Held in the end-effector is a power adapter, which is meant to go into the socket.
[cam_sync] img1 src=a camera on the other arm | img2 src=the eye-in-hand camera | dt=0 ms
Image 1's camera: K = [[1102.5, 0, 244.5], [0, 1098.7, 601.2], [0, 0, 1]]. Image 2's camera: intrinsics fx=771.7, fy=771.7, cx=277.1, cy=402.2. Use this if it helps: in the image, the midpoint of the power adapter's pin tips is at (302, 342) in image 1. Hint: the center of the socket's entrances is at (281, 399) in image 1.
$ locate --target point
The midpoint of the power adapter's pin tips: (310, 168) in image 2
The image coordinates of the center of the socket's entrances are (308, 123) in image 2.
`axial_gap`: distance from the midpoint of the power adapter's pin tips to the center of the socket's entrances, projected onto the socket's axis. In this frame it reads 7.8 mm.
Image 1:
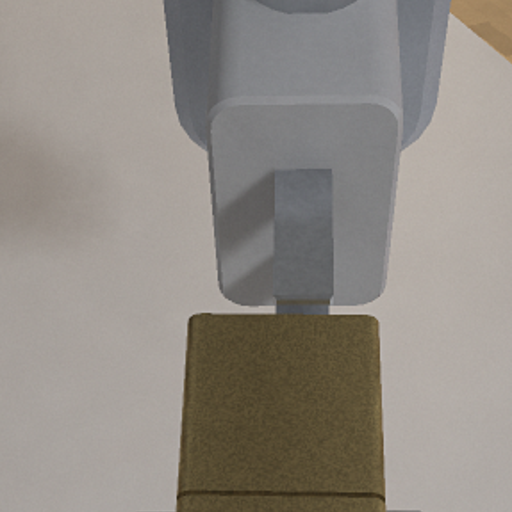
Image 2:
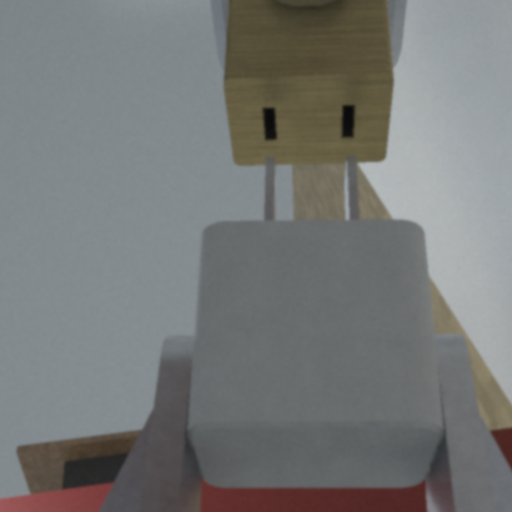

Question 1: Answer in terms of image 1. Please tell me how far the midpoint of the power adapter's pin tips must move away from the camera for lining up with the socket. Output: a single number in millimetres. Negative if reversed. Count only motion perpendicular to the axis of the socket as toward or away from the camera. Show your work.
Image 1: tip at (302, 342), socket at (281, 399)
Image 2: tip at (310, 168), socket at (308, 123)
Let g be the gap along the axis, d the offset away from image 1's camera, and s the offset to the right in image 1
s ≈ 2.2 mm
In image 1 it looks 6.1 mm out along the axis: 0.79 g - 0.61 d + 0.01 s = 6.1
In image 2 it looks 0.2 mm across the axis (right is positive): 1.0 d - 0.01 s = 0.2
Solving: g = 7.9 mm, d = 0.2 mm
Answer: -0.2

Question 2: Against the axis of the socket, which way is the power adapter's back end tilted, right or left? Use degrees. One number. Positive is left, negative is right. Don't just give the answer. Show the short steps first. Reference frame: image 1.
Tip at (302, 342)
50 mm back along its center line: (303, 40)
If it were straight, that would be at (303, 40)
The difference has a component of 0.0 px left
At about 7.74 px/mm, that's 0.0 / 7.74 = 0.0 mm
Its back end leans asin(0.0 / 50) = 0° that way
Answer: 0

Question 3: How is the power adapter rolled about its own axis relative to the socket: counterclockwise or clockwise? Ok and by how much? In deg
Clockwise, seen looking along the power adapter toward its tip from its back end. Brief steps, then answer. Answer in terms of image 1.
Across its tip, its midline runs from (273, 343) to (331, 342)
Matched to the socket, that would run from (273, 342) to (331, 343)
So it's rolled about 1° clockwise
Answer: Clockwise, 1°
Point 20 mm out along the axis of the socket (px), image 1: (283, 257)
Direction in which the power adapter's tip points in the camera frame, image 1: [-0.03, 0.89, -0.45]
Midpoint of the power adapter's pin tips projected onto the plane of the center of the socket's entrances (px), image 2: (310, 133)
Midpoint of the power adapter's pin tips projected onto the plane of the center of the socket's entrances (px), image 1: (302, 400)
